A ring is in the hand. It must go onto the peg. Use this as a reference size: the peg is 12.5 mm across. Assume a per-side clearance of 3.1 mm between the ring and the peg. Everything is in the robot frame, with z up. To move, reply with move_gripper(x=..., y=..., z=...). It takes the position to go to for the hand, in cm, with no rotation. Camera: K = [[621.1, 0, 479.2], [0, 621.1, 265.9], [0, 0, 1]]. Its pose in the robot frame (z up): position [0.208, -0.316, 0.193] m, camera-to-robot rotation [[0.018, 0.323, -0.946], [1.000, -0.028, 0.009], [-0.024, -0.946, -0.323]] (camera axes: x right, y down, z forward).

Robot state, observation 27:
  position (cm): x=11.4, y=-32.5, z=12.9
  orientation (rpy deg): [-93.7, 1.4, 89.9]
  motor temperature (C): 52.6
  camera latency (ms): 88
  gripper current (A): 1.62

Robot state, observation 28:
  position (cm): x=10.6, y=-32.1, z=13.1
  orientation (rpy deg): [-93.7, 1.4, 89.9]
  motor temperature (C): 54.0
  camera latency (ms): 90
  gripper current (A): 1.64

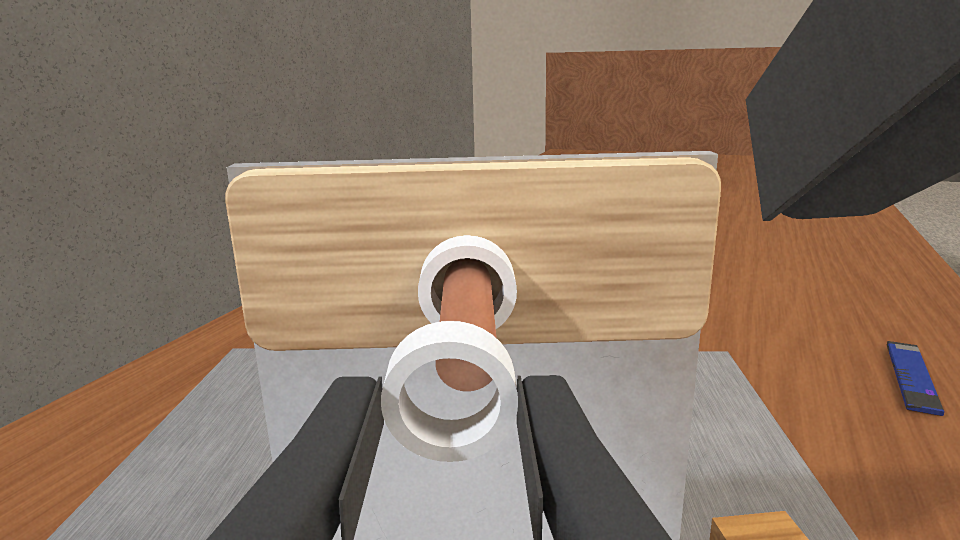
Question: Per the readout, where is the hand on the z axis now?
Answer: 13.1
